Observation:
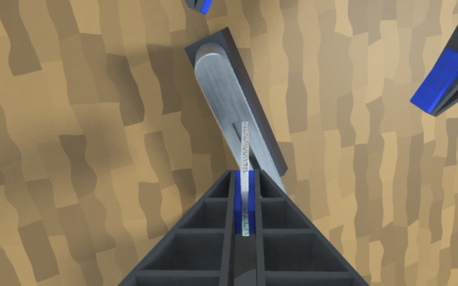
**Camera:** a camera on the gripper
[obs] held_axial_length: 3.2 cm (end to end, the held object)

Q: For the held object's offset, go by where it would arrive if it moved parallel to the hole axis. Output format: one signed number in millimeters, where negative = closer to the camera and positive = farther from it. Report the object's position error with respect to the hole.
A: -5

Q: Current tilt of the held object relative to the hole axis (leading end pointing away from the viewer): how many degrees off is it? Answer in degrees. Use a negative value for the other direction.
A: -5

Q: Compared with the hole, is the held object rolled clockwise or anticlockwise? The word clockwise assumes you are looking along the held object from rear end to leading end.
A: Clockwise

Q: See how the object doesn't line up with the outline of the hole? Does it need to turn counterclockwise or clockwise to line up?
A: counterclockwise

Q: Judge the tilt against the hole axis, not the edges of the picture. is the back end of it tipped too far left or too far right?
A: left

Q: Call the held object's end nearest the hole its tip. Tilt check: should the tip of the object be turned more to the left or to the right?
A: left
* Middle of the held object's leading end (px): (245, 150)
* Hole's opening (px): (247, 148)
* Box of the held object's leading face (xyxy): [242, 121, 248, 177]
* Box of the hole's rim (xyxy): [231, 120, 262, 174]
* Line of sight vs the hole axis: 24°
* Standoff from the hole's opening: 13 mm
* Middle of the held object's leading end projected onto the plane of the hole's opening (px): (242, 138)
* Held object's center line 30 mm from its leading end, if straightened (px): (257, 190)
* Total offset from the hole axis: 5 mm
